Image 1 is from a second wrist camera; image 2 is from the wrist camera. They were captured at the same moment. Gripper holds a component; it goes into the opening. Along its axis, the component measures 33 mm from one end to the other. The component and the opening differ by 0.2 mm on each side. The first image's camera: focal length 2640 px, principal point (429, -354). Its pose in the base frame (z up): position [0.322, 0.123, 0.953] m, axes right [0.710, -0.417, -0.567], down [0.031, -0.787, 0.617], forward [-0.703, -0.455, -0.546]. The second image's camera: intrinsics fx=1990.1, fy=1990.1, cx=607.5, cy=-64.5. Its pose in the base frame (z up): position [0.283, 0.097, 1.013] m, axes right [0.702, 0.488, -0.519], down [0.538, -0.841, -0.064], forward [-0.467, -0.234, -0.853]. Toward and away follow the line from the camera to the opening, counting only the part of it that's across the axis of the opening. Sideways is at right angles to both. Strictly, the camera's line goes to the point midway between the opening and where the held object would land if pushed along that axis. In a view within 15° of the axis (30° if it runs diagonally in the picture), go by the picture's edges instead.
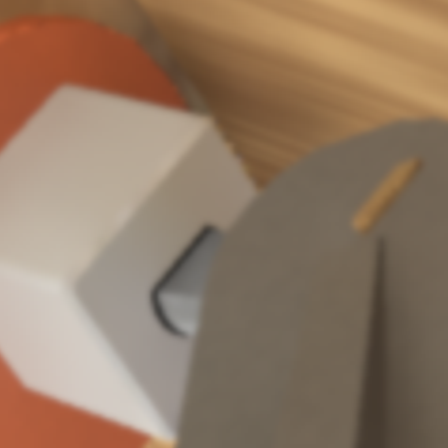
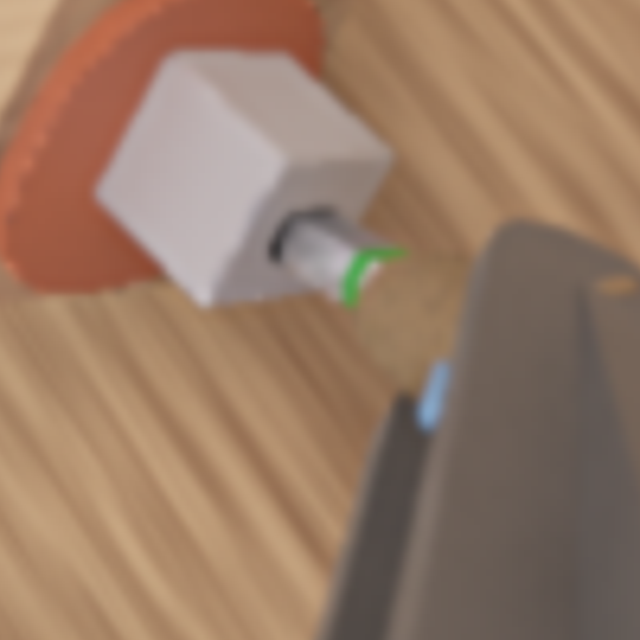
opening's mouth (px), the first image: (193, 280)
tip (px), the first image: (200, 282)
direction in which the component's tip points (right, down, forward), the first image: [-0.59, 0.13, 0.80]
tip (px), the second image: (307, 234)
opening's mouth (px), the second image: (303, 229)
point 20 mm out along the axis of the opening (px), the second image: (495, 414)
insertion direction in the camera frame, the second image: [-0.70, -0.54, 0.47]
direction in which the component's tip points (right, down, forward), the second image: [-0.78, -0.34, 0.52]
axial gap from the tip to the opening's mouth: 1 mm
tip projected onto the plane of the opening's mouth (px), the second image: (303, 230)
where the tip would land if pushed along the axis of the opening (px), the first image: (193, 280)

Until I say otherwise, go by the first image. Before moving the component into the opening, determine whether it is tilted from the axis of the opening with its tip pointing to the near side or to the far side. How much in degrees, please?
11.6° to the far side

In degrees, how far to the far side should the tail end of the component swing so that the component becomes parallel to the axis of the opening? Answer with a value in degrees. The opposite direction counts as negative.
+11.6

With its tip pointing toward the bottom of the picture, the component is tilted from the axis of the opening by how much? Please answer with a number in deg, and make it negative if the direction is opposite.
+5.4

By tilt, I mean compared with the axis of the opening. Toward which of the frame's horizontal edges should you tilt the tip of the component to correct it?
Toward the top edge

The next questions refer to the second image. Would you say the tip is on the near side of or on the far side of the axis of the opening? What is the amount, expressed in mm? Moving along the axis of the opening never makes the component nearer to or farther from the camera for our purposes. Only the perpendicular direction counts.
0 mm
